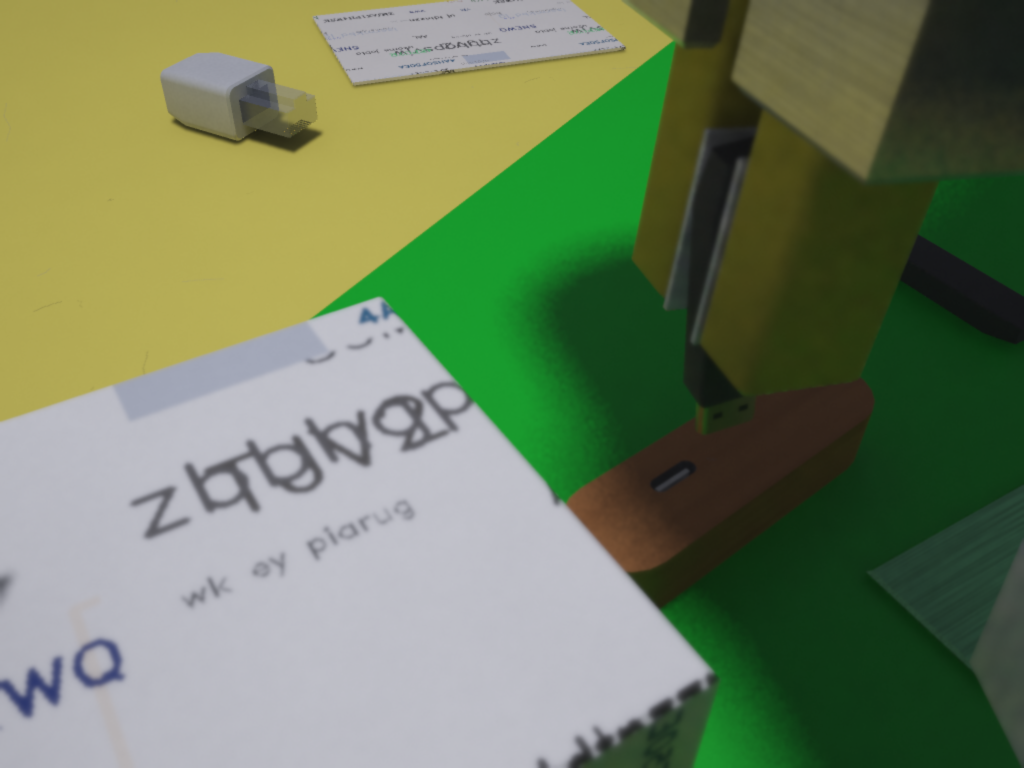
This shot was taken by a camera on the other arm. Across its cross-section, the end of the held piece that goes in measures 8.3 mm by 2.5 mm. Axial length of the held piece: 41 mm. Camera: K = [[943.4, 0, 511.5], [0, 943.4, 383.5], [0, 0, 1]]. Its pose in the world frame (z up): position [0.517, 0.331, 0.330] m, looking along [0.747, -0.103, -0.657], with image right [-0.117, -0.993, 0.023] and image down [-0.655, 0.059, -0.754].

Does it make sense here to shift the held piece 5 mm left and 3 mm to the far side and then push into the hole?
No. Tilt the held piece's top 5.2° right and 5.2° to the far side, pivoting on its lower end. Roll it 21.1° counterclockwise, as seen from its top. Then make that move, and guide it straight in.
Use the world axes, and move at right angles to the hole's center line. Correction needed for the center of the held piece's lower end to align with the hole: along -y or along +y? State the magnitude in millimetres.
+y, 3 mm
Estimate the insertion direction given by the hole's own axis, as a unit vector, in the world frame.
[0.00, 0.00, -1.00]
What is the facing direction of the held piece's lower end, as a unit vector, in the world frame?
[0.05, -0.12, -0.99]
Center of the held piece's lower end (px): (724, 422)
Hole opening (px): (673, 476)
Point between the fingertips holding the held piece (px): (735, 319)
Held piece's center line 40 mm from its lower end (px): (750, 159)
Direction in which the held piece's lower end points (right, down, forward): [0.09, 0.71, 0.70]
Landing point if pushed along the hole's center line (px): (705, 500)
